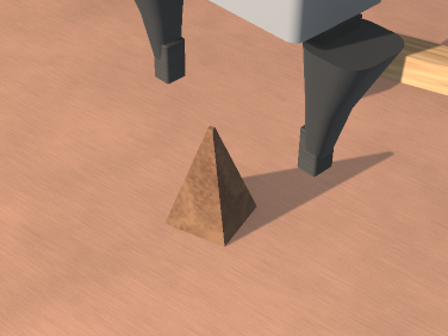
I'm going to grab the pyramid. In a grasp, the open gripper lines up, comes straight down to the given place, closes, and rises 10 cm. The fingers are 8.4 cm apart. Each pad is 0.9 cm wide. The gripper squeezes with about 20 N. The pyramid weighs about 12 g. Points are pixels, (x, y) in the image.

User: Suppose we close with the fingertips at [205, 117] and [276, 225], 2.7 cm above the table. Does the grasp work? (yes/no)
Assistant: no
